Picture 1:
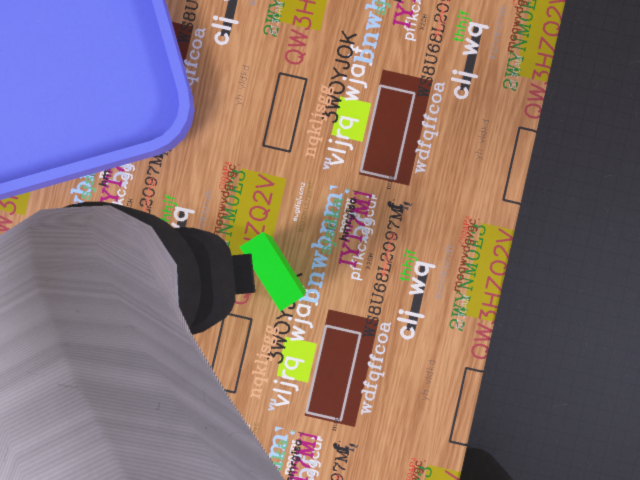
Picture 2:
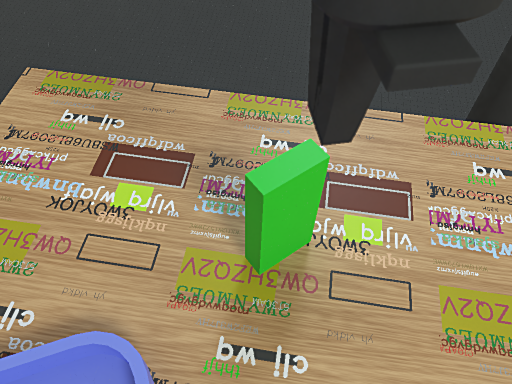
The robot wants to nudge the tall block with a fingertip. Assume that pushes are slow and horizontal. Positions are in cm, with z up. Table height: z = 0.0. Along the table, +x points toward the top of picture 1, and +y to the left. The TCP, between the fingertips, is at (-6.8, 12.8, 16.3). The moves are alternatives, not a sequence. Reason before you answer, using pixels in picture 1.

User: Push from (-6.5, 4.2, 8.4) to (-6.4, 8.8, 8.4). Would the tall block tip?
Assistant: Center of mass: (275, 270)
Path: (345, 271) to (267, 270)
The push is 8.4 cm up, and the edge of the base is 0.9 cm past the center of mass.
Tipping takes table friction over about 0.1, and most tables have more.
Answer: Yes.

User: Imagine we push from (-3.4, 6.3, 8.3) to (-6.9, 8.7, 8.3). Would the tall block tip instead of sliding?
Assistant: Center of mass: (275, 270)
Path: (310, 218) to (268, 278)
The push is 8.3 cm up, and the edge of the base is 0.9 cm past the center of mass.
Tipping takes table friction over about 0.1, and most tables have more.
Answer: Yes
